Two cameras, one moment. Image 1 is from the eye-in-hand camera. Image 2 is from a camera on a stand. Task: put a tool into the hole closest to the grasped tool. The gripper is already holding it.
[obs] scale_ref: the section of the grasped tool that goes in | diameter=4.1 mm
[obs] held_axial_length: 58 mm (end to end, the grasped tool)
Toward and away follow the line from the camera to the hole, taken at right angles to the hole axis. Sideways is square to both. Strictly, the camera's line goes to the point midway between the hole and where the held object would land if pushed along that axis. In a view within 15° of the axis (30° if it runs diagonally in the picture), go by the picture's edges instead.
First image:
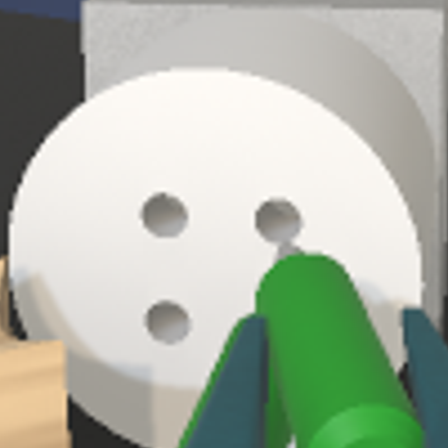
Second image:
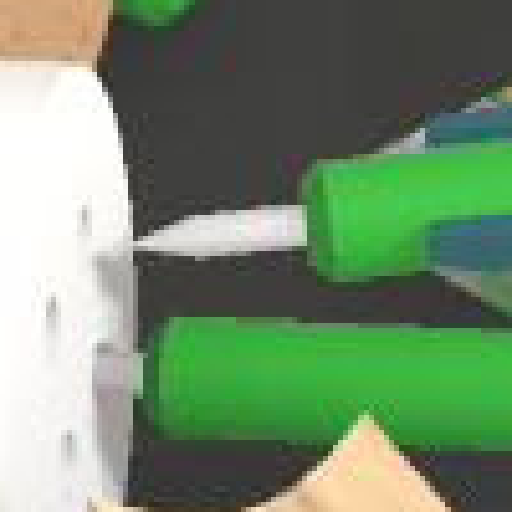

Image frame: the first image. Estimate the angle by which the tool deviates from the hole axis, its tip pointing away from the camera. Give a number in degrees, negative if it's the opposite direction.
+7
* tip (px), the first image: [283, 242]
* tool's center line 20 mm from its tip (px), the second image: [341, 220]
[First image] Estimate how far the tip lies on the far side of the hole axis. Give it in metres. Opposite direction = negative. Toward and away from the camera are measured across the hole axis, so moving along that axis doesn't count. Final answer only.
+0.0005
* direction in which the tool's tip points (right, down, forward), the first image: [-0.13, -0.23, 0.97]
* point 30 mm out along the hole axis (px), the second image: [396, 253]
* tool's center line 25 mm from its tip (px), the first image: [314, 322]
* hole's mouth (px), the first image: [278, 221]
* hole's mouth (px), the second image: [84, 240]
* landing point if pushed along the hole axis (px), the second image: [88, 242]
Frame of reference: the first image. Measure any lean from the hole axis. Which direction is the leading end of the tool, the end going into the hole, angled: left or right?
left
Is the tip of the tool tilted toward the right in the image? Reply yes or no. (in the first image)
no
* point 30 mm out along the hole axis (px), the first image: [234, 314]
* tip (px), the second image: [133, 244]
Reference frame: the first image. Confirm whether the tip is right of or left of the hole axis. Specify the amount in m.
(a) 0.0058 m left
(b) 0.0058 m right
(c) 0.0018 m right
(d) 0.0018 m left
c
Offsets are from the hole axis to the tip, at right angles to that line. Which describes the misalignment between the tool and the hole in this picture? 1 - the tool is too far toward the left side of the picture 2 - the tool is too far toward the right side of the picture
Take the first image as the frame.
2
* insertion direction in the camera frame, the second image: [-1.00, -0.04, -0.05]
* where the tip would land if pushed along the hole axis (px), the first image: [288, 230]
